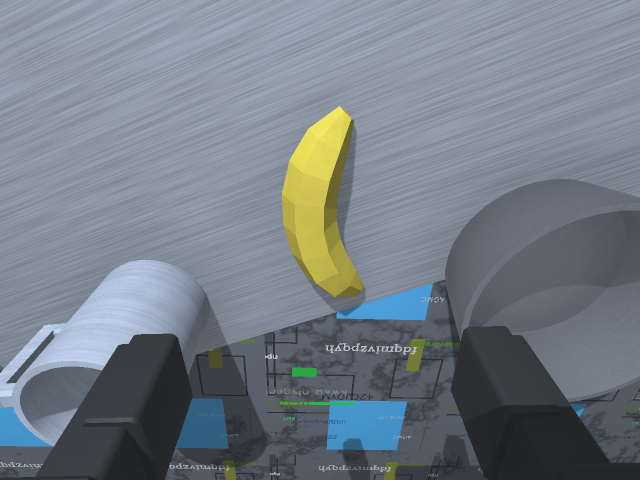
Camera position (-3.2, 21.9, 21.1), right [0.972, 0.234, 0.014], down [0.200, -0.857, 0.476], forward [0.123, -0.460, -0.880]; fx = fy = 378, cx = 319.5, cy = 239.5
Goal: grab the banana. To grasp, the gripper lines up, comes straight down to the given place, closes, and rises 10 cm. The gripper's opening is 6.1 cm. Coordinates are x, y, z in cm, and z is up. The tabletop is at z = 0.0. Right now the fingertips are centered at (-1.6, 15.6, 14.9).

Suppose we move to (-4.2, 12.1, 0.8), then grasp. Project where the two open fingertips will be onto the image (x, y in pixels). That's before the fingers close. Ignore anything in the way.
(208, 215) and (312, 213)

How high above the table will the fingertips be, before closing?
0.8 cm

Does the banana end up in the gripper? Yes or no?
No

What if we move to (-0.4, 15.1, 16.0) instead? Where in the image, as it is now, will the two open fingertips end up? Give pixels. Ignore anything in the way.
(227, 432) and (516, 425)

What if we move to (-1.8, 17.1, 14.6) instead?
(185, 303) and (469, 297)

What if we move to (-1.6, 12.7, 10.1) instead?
(219, 320) and (382, 317)

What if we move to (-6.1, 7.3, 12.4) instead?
(67, 451) and (232, 447)

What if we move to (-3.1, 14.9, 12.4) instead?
(158, 305) and (369, 300)

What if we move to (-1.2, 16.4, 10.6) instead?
(241, 247) and (432, 243)

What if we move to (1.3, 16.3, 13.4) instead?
(316, 318) and (548, 313)
